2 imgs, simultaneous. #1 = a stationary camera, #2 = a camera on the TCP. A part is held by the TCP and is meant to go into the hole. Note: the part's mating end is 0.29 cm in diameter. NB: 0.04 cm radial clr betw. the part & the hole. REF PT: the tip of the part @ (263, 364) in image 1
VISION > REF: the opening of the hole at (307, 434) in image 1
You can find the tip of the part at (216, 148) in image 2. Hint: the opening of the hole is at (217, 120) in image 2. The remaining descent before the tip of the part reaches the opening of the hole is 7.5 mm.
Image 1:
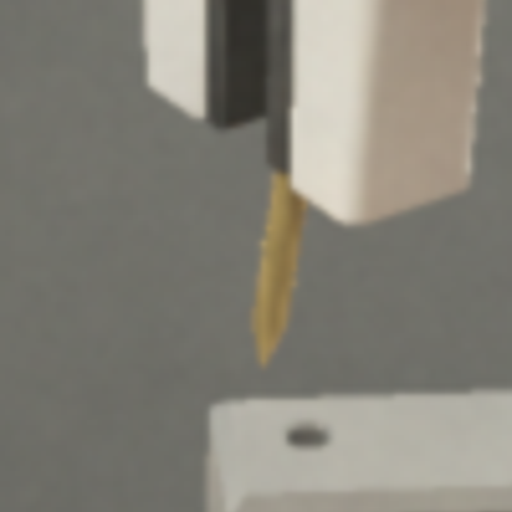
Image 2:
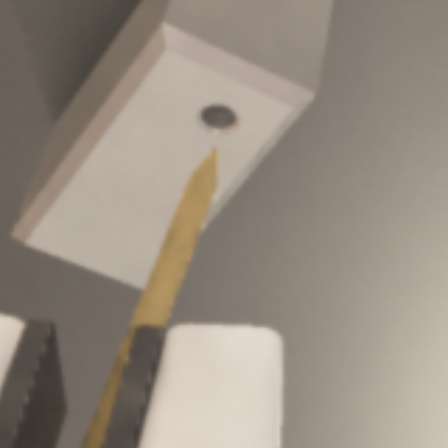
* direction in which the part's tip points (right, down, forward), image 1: [-0.06, 0.84, 0.54]
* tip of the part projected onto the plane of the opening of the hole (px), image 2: (229, 95)
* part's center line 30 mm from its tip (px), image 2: (105, 433)
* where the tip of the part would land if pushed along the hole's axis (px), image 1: (262, 440)
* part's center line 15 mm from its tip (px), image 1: (286, 216)
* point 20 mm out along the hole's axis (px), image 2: (178, 274)

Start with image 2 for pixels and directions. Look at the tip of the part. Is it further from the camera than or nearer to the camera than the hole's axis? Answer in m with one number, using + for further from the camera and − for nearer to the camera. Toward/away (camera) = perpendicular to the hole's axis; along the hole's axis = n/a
-0.0040

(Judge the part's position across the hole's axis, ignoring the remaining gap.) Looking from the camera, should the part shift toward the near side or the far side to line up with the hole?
Far side

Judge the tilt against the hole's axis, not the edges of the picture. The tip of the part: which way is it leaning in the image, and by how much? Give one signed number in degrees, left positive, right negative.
-6°

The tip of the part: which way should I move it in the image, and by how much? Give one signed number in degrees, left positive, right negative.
6°

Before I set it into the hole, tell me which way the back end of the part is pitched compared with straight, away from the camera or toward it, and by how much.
Away from the camera by 5°

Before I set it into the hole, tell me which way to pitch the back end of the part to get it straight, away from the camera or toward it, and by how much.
Toward the camera by 5°
